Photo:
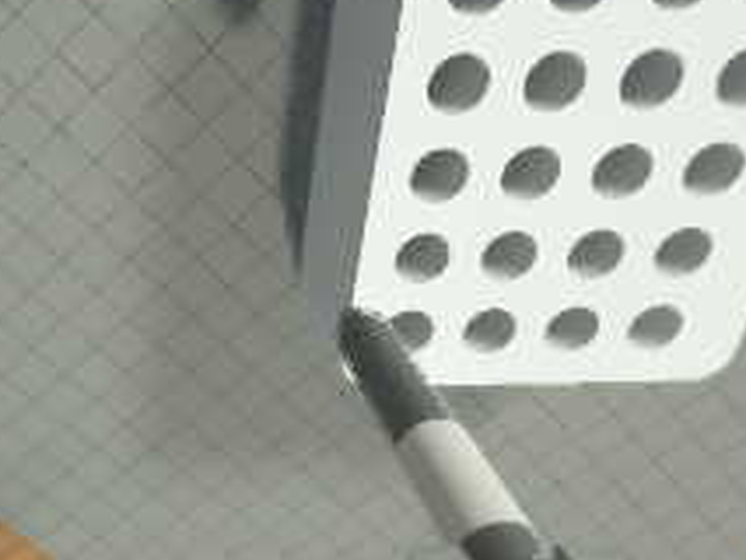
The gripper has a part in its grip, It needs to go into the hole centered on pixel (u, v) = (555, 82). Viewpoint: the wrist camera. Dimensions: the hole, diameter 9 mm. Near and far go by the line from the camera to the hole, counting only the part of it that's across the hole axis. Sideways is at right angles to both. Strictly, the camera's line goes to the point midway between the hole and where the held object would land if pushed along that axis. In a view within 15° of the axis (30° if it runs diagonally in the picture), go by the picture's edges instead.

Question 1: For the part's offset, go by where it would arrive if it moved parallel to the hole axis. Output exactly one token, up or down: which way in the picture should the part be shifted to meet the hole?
up
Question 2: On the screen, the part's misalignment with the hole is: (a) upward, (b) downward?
(b) downward
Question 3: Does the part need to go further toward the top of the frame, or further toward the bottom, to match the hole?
Further toward the top
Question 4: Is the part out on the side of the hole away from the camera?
No
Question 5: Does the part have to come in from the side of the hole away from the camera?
No
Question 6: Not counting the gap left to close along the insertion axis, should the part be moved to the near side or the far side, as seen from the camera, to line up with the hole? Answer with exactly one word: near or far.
far
